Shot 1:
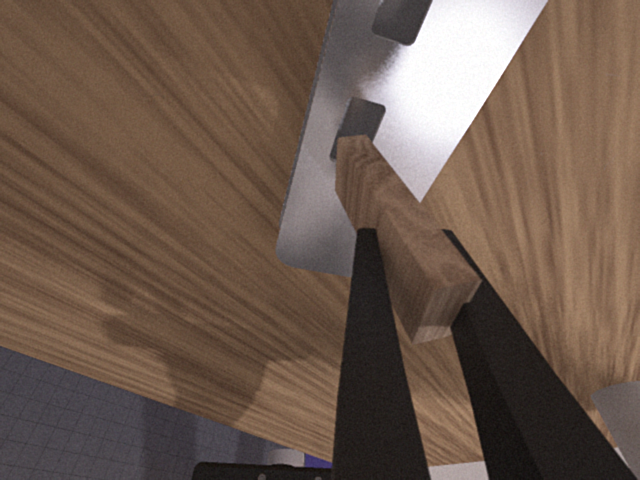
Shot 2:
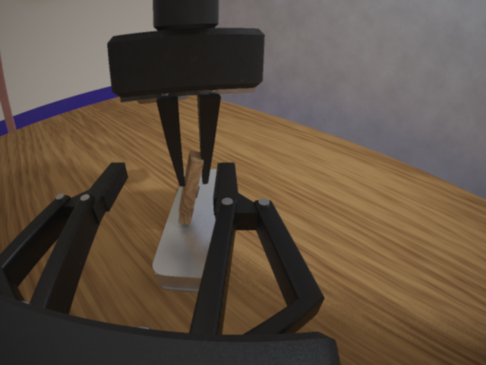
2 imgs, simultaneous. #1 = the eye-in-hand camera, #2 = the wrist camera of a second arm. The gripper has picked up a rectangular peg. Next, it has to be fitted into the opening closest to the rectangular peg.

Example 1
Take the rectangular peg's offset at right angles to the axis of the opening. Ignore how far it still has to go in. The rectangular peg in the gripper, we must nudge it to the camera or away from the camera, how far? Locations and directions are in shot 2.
Away from the camera, 9 mm.
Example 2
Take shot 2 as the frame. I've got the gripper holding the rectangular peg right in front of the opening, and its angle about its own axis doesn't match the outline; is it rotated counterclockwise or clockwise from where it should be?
It's rotated 14° counterclockwise from where it should be.
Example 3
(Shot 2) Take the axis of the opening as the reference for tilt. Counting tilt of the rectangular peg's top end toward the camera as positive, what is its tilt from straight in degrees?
-2°
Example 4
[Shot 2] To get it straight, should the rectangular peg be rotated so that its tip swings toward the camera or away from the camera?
Away from the camera
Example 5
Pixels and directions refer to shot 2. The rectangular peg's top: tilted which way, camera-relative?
Away from the camera.
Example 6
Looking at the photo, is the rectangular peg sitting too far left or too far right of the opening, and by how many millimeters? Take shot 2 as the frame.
Too far left, 2 mm
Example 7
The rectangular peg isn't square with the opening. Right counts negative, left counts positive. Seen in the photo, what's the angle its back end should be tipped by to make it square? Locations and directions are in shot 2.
15°
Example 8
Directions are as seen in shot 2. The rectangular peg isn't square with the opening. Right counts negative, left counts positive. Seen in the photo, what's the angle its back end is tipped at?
-15°
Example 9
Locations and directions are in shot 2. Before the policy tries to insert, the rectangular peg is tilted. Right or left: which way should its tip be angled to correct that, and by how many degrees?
Right, 15 degrees
